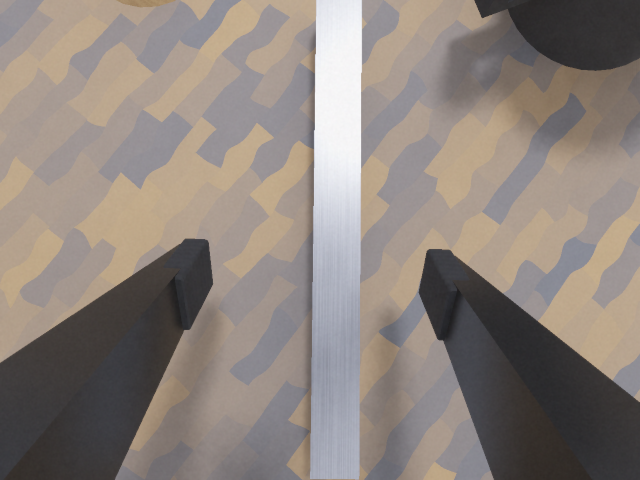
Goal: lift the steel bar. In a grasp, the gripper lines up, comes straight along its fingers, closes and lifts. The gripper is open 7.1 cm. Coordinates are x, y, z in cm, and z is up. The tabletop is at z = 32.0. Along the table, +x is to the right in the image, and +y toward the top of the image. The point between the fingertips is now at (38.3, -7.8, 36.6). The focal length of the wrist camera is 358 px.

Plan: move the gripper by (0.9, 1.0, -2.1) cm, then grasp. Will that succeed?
No

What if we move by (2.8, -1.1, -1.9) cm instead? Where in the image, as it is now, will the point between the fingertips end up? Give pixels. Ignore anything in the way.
(390, 295)

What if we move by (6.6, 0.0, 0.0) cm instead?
(513, 267)

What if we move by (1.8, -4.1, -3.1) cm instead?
(359, 365)

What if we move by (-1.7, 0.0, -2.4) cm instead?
(273, 266)
